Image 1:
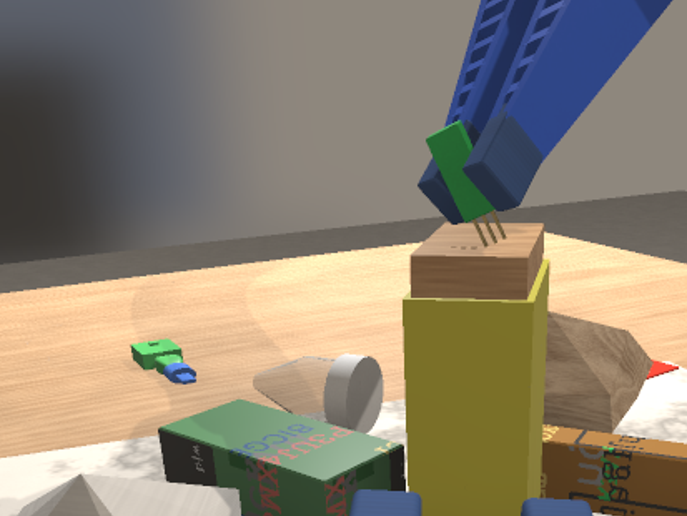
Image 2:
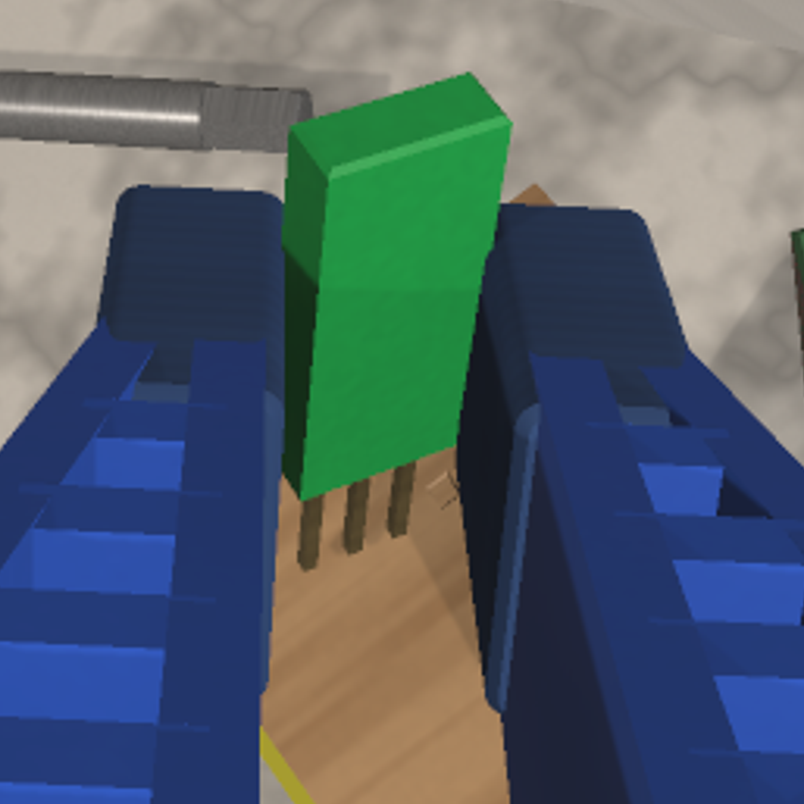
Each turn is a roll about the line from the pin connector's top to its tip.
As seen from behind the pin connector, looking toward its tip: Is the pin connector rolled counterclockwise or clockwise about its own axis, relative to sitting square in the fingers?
counterclockwise
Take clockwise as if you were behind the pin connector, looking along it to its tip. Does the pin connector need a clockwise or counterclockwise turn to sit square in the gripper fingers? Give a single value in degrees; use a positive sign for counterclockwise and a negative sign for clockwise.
-28
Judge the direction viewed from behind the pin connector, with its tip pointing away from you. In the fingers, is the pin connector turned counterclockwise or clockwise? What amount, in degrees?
counterclockwise, 28°
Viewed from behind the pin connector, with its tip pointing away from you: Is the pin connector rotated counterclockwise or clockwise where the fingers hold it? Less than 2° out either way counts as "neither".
counterclockwise
